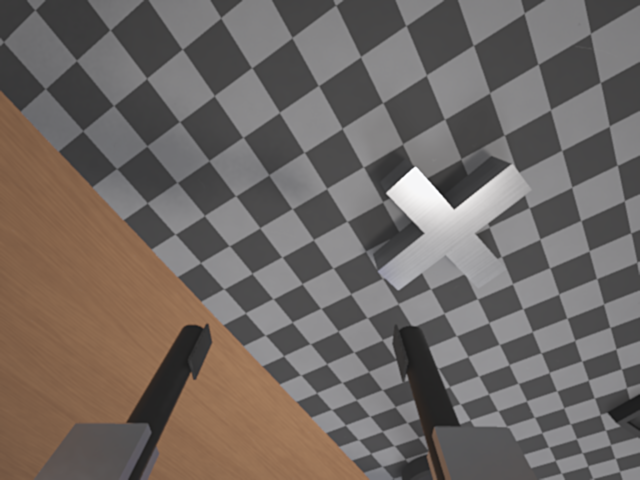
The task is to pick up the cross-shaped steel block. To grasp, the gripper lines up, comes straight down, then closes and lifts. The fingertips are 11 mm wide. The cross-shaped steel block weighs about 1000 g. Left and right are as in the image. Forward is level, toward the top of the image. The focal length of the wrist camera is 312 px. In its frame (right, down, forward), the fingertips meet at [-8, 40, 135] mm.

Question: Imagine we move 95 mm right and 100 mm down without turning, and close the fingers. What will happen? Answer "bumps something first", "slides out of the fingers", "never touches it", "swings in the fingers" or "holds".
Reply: holds

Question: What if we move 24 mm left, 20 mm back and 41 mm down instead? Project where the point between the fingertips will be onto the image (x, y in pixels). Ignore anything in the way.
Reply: [266, 309]

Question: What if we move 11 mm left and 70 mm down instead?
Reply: [292, 255]

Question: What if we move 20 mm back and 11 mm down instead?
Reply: [304, 349]

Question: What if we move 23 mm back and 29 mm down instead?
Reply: [306, 328]

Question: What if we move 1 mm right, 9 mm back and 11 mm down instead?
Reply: [305, 332]

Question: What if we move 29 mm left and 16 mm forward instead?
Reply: [230, 302]

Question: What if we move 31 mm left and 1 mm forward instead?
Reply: [228, 330]

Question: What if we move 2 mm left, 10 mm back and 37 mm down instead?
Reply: [303, 299]
